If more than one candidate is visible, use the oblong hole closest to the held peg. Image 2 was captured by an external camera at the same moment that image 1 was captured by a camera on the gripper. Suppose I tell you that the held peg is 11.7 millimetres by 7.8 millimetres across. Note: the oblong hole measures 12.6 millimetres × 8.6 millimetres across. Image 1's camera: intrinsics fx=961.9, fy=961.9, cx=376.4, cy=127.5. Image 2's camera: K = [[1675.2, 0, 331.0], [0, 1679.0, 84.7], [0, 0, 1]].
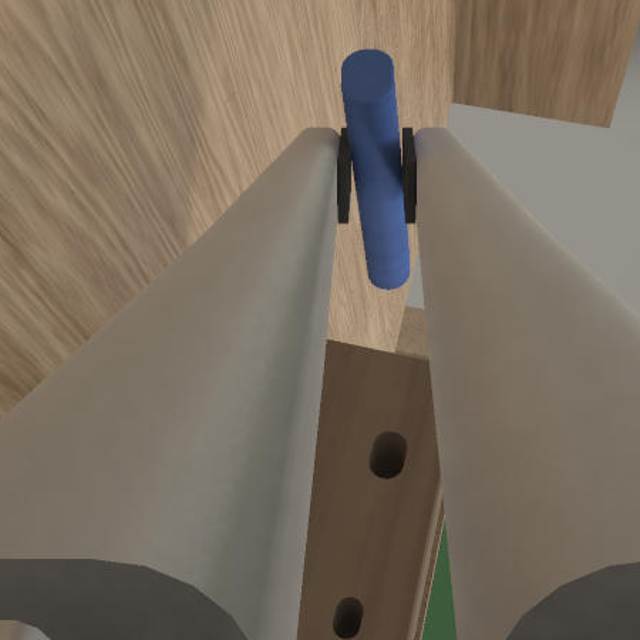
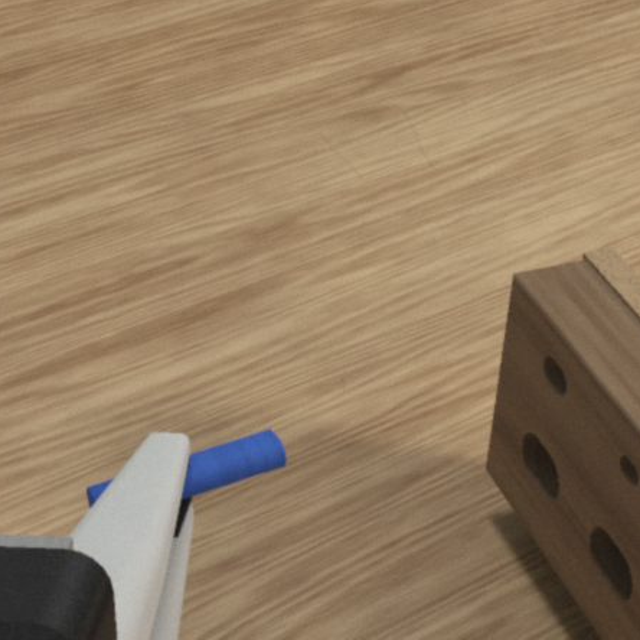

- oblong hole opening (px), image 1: [388, 454]
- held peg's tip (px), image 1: [388, 263]
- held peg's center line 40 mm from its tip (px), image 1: [371, 114]
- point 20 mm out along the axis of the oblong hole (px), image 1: [388, 414]
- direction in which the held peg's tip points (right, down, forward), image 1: [0.07, 0.68, 0.73]
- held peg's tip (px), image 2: [277, 447]
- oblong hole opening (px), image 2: [555, 376]
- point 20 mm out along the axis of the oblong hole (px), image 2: [489, 391]
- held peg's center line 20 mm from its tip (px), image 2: [203, 471]
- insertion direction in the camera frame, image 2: [0.92, -0.14, 0.36]
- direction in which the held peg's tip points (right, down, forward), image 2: [0.91, -0.22, 0.37]
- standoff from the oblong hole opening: 82 mm
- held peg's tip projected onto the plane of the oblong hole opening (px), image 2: [560, 382]
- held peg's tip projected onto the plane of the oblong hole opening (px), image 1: [385, 466]

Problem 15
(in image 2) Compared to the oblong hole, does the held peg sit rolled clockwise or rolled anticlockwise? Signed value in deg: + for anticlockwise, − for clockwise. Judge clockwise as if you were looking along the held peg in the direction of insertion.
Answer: 14

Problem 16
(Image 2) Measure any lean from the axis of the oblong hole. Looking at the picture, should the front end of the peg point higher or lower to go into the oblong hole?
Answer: lower

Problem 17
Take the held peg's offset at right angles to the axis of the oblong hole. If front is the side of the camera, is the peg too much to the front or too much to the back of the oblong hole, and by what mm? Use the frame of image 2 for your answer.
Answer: Too much to the front, 2 mm.

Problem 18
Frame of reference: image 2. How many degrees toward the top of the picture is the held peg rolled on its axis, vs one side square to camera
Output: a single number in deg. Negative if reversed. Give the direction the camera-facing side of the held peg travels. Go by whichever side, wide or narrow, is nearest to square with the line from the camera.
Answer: -32

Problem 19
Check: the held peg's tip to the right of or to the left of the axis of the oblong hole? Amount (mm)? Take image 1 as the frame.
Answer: left, 1 mm
